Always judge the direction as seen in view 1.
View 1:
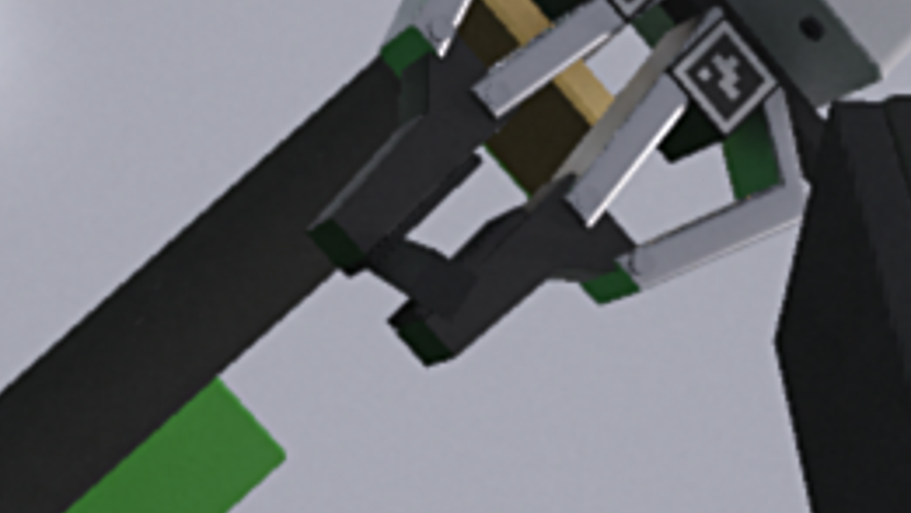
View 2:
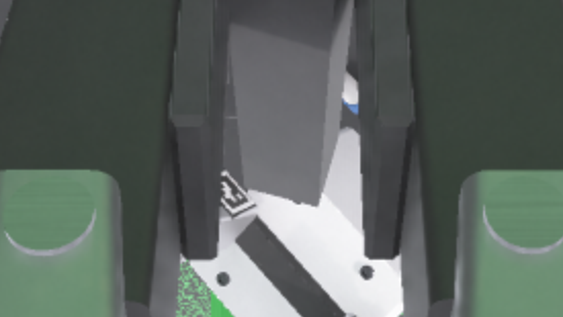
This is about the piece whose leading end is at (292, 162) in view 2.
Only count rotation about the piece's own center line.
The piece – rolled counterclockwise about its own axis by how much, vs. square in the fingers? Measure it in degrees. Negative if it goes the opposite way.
15.5
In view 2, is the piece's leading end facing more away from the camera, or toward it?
away
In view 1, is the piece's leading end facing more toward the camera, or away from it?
toward
